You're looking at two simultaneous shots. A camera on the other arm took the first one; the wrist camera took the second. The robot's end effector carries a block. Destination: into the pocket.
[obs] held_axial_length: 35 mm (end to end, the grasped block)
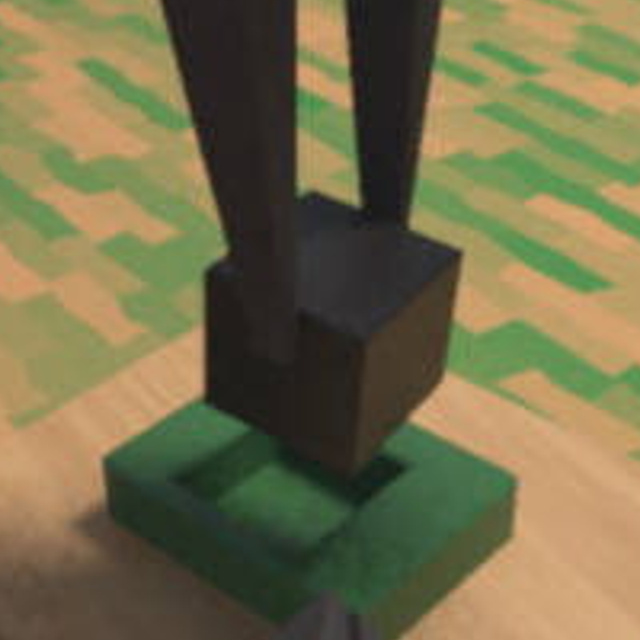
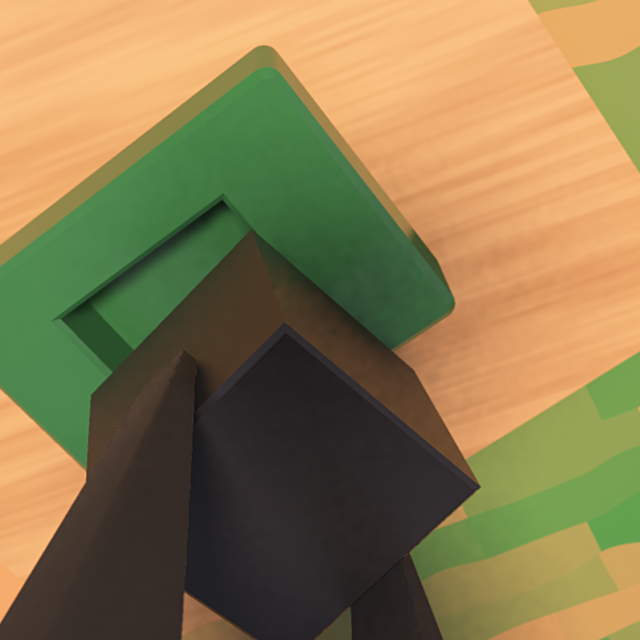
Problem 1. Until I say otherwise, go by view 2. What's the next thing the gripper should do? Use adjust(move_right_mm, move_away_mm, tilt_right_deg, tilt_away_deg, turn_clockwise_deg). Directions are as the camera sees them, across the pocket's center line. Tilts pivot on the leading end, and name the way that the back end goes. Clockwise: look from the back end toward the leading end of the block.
adjust(-8.3, 6.3, -6, 3, 8)
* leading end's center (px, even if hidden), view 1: (324, 395)
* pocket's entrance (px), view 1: (291, 470)
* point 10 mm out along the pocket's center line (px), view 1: (290, 435)
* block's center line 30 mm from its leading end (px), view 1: (334, 278)
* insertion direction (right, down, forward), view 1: [0.01, 0.81, 0.58]
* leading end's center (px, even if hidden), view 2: (254, 380)
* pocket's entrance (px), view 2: (206, 336)
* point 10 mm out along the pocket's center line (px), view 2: (204, 364)
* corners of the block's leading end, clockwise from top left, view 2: (251, 233), (406, 368), (258, 511), (97, 392)
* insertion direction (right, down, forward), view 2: [-0.03, -0.42, 0.91]
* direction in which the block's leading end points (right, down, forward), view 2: [-0.13, -0.37, 0.92]
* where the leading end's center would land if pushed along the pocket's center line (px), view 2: (252, 305)
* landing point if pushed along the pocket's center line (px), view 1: (326, 490)
